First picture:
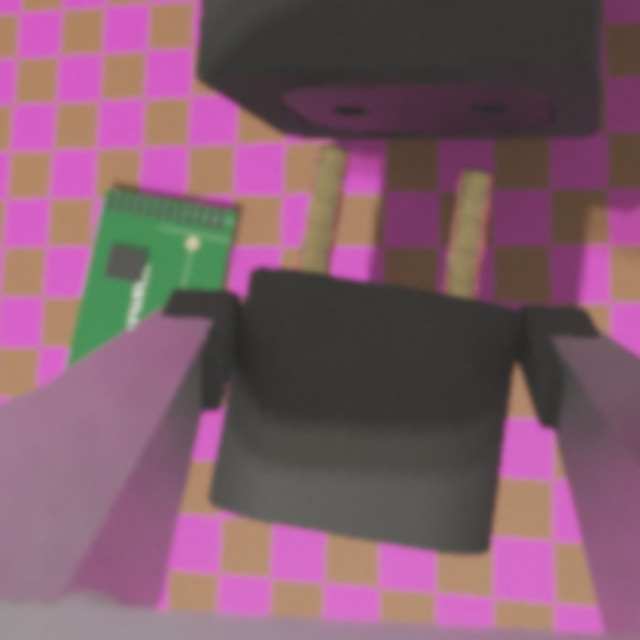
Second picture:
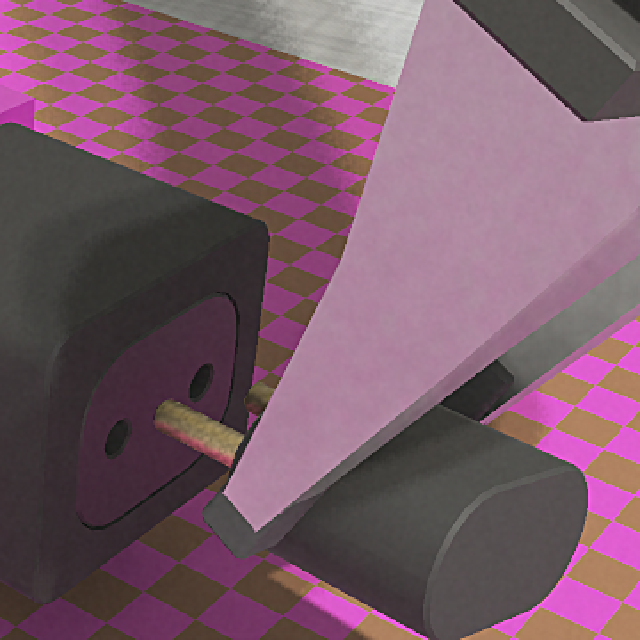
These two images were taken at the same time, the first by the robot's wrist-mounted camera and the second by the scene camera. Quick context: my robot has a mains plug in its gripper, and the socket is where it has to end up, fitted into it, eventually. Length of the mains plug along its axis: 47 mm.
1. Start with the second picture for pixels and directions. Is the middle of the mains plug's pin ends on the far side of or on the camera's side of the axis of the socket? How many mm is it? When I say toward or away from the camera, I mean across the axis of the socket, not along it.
3.1 mm to the camera's side

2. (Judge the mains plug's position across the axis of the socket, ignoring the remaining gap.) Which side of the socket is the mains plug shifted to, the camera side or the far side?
The camera side, 3.1 mm.

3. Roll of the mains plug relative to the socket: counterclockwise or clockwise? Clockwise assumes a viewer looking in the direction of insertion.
Clockwise

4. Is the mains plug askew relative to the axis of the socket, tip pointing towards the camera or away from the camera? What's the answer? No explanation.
Away

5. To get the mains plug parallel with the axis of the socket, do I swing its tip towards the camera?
Yes
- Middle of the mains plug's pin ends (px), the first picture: (406, 160)
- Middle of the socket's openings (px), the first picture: (417, 110)
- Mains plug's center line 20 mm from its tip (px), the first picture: (382, 311)
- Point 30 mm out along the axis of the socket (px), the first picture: (409, 332)
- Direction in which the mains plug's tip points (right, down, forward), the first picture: [0.17, -0.97, 0.18]
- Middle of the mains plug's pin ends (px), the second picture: (208, 404)
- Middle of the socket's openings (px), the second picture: (161, 409)
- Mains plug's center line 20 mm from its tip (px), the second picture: (329, 463)
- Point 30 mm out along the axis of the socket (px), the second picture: (349, 501)
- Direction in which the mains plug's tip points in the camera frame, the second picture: [-0.70, -0.30, 0.64]
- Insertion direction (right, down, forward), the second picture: [-0.77, -0.33, 0.54]
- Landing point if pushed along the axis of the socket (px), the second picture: (162, 382)
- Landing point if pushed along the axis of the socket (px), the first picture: (408, 102)

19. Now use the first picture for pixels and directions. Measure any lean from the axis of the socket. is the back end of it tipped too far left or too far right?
left

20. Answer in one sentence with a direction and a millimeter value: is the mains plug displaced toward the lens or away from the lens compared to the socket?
It is displaced 4.5 mm toward the lens.

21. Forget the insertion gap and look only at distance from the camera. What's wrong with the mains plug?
Too close to the camera.
